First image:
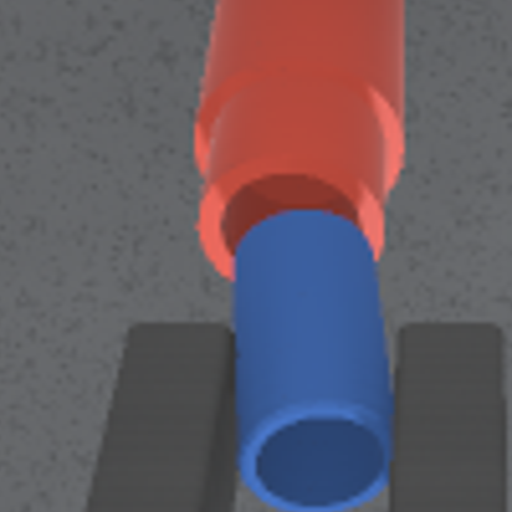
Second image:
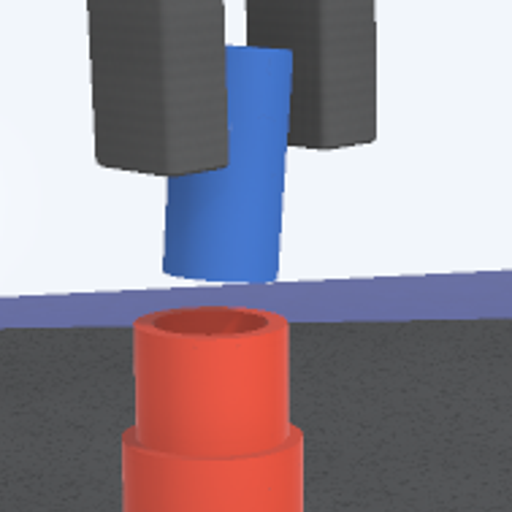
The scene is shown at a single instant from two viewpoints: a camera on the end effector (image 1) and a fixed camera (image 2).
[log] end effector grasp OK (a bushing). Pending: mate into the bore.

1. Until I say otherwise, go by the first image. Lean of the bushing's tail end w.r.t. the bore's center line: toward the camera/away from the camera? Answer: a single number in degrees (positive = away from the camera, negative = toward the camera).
-1
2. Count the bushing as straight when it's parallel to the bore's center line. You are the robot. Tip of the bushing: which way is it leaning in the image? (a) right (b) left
b
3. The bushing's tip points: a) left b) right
a
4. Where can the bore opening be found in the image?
(291, 230)
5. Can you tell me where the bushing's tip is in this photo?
(304, 266)
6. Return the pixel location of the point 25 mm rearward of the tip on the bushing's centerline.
(318, 433)
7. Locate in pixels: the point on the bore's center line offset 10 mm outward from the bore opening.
(286, 289)
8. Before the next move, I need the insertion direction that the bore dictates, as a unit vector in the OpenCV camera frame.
[-0.03, -0.64, 0.77]
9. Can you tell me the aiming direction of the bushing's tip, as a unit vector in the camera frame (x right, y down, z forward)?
[-0.13, -0.63, 0.76]
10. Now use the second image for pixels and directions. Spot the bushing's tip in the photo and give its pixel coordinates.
(220, 275)
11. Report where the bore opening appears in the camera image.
(210, 322)
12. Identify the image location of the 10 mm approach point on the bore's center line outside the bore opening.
(209, 245)
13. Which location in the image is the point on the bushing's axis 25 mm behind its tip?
(232, 77)
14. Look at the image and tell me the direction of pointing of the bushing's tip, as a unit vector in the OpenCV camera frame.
[-0.07, 0.96, 0.26]
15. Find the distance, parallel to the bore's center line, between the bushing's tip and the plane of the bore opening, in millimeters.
6 mm
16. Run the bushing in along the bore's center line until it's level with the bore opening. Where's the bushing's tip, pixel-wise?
(220, 320)
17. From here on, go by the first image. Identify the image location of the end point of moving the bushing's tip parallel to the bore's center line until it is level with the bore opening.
(306, 231)
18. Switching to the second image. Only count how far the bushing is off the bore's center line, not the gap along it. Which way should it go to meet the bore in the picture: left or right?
Left
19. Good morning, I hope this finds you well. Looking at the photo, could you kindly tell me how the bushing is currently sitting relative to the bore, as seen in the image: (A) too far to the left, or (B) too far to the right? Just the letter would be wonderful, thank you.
B
